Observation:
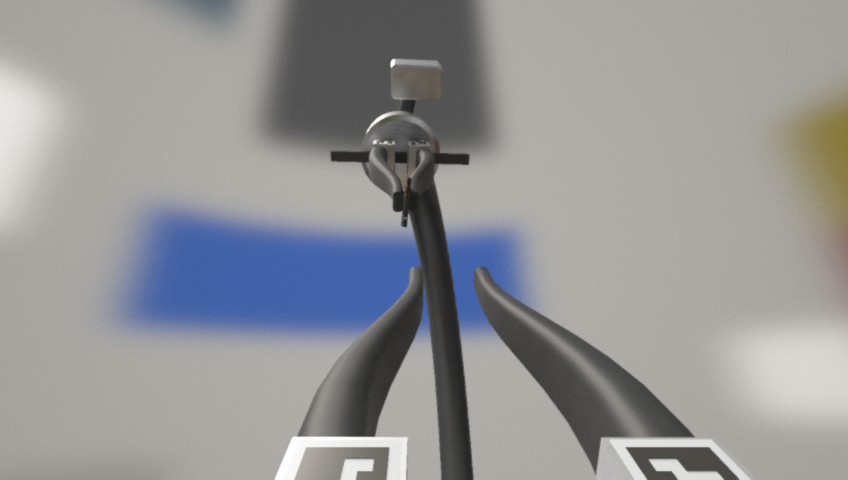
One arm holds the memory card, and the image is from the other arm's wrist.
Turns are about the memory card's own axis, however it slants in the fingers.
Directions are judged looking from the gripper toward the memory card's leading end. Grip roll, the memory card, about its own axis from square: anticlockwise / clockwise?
Anticlockwise
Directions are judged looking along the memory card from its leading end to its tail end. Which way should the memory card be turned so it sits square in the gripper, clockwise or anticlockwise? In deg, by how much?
Anticlockwise, 4.9°
